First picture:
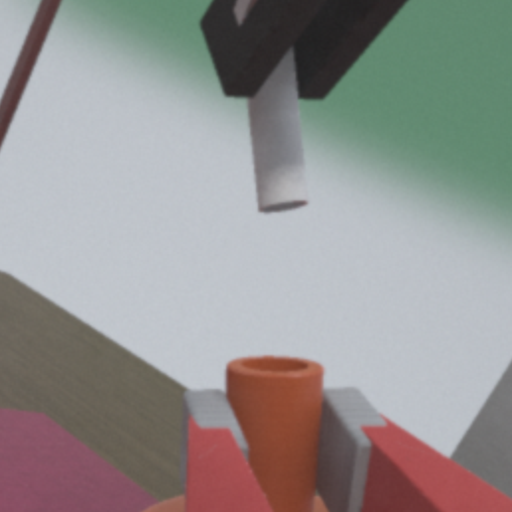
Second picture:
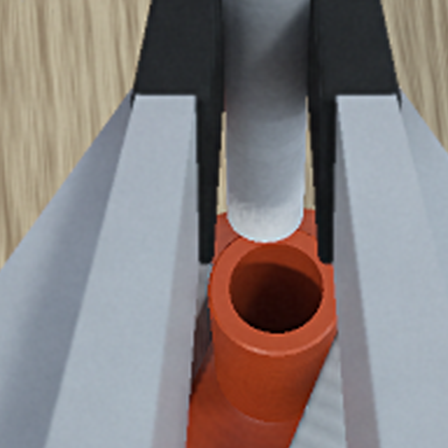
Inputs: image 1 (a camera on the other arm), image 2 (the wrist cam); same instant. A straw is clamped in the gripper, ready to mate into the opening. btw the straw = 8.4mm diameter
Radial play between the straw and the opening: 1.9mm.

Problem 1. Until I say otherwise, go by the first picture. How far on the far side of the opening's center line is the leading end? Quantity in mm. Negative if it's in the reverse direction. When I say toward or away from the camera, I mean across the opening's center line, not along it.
-2.3
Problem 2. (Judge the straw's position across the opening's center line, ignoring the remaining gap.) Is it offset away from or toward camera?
Toward
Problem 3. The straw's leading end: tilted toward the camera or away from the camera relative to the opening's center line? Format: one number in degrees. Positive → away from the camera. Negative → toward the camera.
-12
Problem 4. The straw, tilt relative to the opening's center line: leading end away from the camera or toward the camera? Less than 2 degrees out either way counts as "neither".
toward
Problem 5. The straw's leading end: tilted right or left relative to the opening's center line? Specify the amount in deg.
9 degrees right
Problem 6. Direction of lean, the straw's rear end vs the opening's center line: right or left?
left
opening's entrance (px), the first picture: (274, 364)
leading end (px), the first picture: (283, 206)
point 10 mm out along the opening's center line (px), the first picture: (277, 310)
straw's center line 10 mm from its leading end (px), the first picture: (277, 147)
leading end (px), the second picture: (265, 211)
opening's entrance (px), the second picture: (276, 287)
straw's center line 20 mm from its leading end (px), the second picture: (265, 84)
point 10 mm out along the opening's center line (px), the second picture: (276, 258)
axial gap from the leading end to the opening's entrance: 28.0 mm
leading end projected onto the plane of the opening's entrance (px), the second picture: (265, 301)
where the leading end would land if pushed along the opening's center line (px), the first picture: (274, 367)
